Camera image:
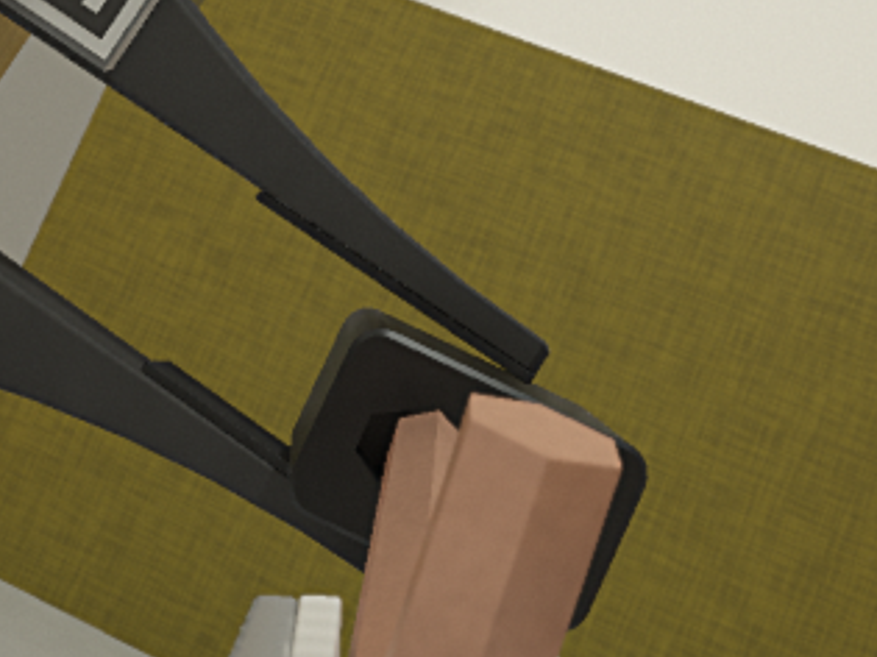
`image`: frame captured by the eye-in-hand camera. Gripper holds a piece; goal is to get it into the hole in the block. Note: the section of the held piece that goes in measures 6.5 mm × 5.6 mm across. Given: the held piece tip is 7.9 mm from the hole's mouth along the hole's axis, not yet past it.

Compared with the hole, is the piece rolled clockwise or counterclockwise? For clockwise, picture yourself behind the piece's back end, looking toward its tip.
counterclockwise
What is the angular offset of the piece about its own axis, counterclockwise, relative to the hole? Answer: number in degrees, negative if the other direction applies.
8
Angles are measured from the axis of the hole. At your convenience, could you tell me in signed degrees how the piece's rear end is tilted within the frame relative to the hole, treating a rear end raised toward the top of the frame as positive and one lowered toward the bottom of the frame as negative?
-8°
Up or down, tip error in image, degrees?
Up 8°
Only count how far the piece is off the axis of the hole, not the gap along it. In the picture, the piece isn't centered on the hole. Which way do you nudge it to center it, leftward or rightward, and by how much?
Leftward, 2.2 mm
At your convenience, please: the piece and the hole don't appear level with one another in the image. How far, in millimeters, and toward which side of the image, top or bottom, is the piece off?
Toward the top, 1.3 mm
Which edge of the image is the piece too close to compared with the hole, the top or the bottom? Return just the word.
top
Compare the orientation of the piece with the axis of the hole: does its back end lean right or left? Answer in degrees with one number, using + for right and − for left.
-7
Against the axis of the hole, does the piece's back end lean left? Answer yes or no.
yes
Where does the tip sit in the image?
[427, 446]
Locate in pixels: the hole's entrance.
[394, 446]
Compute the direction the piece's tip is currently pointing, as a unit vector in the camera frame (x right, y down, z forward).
[0.08, -0.08, 0.99]
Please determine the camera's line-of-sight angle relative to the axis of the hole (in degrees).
10 degrees
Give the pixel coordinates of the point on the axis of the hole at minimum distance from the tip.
[399, 463]
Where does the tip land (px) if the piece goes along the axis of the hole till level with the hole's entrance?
[419, 431]
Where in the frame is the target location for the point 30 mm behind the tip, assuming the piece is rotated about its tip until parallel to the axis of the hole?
[467, 532]
